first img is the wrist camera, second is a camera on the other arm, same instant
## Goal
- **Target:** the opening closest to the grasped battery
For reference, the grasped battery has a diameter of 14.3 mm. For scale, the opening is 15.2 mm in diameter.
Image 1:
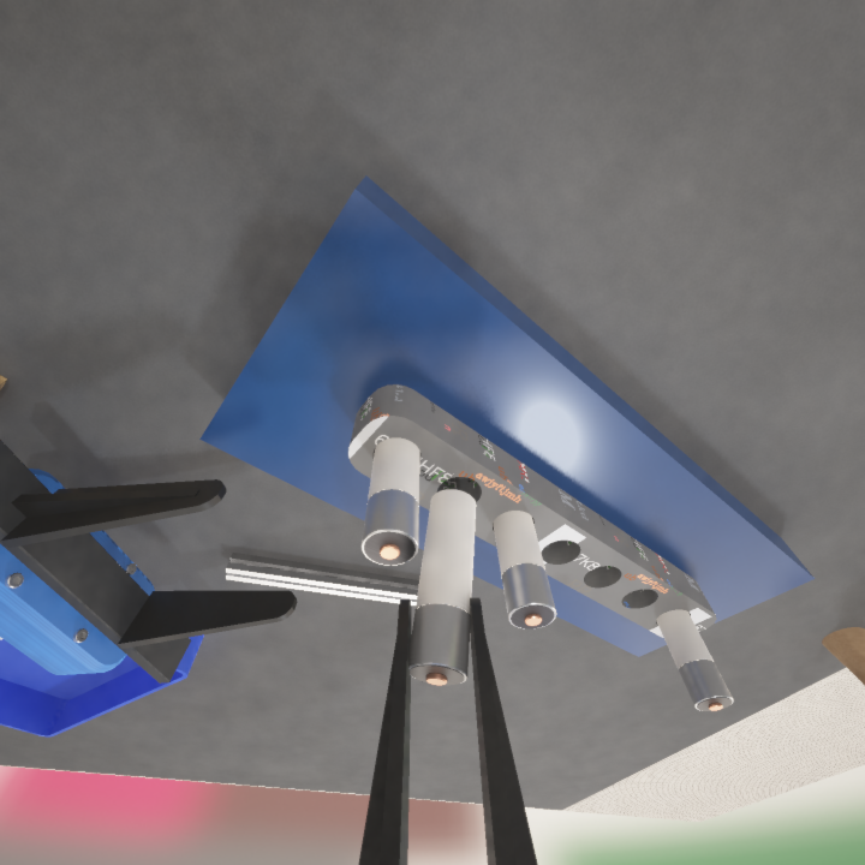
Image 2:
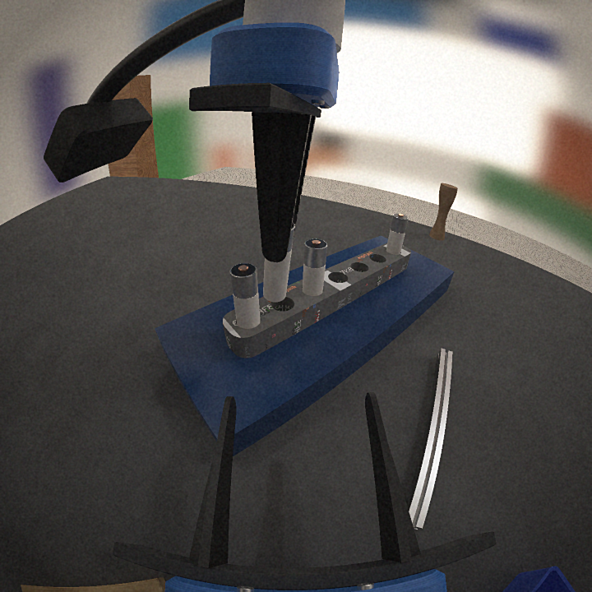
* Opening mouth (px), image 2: (282, 303)
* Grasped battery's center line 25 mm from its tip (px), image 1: (446, 576)
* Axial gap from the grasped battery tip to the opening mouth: 9 mm
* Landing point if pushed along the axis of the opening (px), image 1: (452, 483)

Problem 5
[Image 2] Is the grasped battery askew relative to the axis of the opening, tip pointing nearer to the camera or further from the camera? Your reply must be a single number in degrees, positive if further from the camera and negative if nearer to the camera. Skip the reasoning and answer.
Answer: 9
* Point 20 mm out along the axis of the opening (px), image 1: (463, 540)
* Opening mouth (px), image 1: (459, 493)
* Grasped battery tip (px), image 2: (274, 294)
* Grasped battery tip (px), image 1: (453, 502)

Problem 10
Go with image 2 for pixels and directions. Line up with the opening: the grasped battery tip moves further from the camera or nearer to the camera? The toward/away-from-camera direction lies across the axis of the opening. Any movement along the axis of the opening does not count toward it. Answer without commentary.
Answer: Further
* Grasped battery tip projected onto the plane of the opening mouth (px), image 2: (274, 305)
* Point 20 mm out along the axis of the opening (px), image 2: (282, 277)

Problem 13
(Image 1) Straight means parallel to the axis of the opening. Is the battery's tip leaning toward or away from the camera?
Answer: It's leaning toward the camera.
